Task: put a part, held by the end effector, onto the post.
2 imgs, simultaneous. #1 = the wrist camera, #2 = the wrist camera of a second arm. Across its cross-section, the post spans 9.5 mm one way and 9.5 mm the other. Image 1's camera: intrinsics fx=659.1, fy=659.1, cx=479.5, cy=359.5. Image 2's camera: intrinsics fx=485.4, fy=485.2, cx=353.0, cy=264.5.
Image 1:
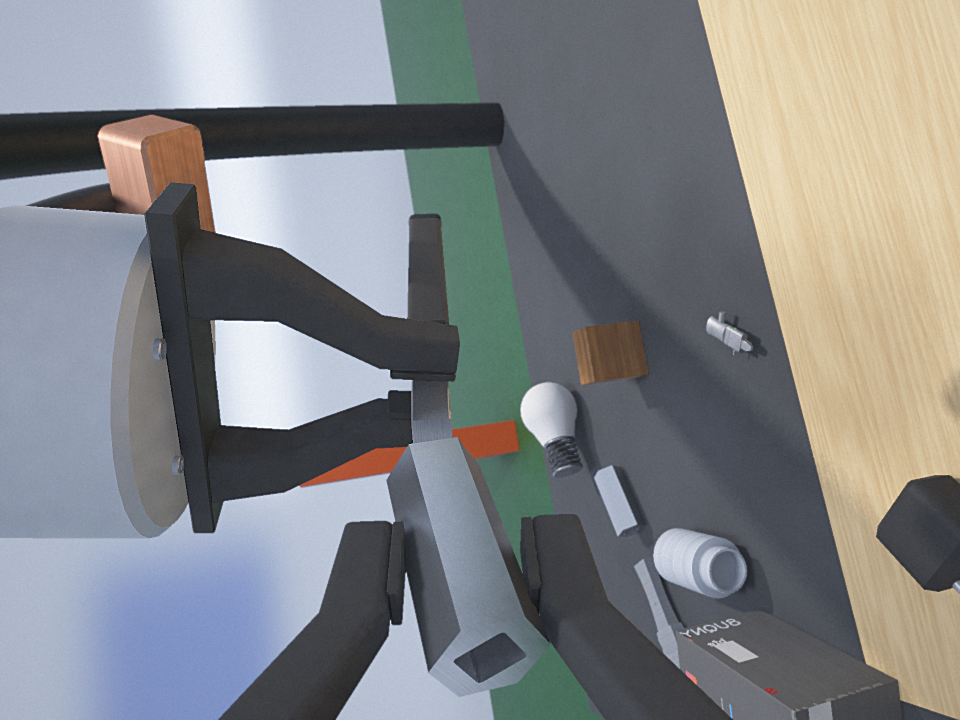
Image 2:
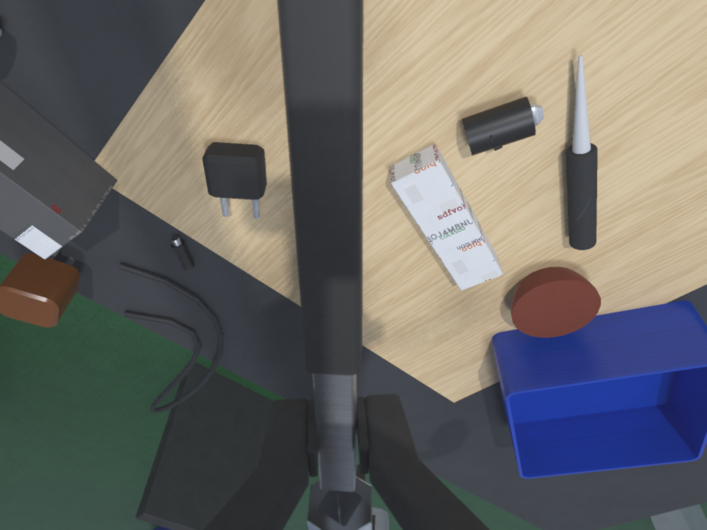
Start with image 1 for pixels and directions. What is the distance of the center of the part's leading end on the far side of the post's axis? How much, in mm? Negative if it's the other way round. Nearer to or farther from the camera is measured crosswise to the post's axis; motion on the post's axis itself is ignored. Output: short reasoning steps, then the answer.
Image 1: leading end at [433, 471], post at [432, 434]
Image 2: leading end at [340, 502], post at [339, 475]
Let g be the gap along the axis, d the offset away from image 1's camera, and s the offset to the right in image 1
s ≈ 0.0 mm
In image 1 it looks 8.2 mm out along the axis: 0.65 g + 0.76 d = 8.2
In image 2 it looks 0.0 mm across the axis (right is positive): -0.99 d + 0.12 s = 0.0
Solving: g = 12.6 mm, d = 0.0 mm
=> 0.0
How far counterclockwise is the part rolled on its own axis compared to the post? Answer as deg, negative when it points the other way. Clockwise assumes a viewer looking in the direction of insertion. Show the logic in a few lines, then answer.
Across its leading end, its midline runs from [398, 492] to [468, 450]
Matched to the post, that would run from [392, 479] to [473, 464]
So it's rolled about 27° counterclockwise
=> +27
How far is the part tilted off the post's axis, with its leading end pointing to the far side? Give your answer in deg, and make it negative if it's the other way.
+1
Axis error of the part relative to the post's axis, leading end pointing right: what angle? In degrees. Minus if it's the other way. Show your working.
Leading end at [433, 471]
30 mm back along its center line: [465, 577]
If it were straight, that would be at [436, 582]
The difference has a component of 29.2 px right
At about 5.33 px/mm, that's 29.2 / 5.33 = 5.5 mm
Its back end leans asin(5.5 / 30) = 11° that way, so its leading end points left
=> -11
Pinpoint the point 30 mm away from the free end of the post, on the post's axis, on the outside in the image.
[435, 530]
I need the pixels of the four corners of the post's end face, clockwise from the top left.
[411, 420], [451, 418], [452, 448], [413, 450]
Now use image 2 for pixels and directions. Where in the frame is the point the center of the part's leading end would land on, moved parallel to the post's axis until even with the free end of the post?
[339, 475]
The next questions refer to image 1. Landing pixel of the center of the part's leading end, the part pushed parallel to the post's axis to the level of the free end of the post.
[432, 434]
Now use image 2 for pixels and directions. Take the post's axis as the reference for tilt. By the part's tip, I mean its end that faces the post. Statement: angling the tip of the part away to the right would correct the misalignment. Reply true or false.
true
